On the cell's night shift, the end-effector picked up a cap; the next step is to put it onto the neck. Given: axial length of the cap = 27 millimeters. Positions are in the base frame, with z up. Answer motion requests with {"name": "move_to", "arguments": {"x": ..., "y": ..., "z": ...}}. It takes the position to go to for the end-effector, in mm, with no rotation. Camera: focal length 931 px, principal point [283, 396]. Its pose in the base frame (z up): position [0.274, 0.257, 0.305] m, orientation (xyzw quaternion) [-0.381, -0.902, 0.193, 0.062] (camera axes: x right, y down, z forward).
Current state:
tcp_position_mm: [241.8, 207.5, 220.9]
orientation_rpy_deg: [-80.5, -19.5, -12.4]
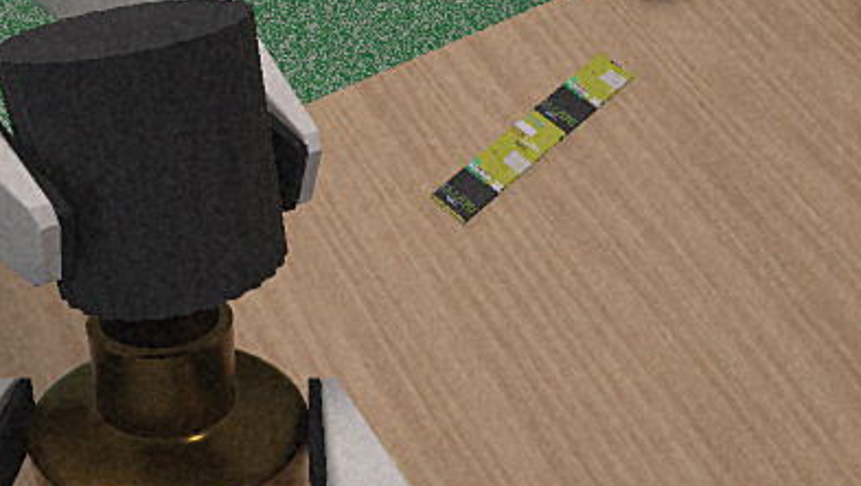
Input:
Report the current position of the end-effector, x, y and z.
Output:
[241.8, 207.5, 220.9]
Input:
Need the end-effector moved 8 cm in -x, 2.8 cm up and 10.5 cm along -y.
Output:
{"name": "move_to", "arguments": {"x": 161.8, "y": 102.5, "z": 248.9}}
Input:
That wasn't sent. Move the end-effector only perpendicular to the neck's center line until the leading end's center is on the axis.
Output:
{"name": "move_to", "arguments": {"x": 239.3, "y": 200.0, "z": 216.8}}
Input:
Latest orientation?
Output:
[-80.5, -19.5, -12.4]
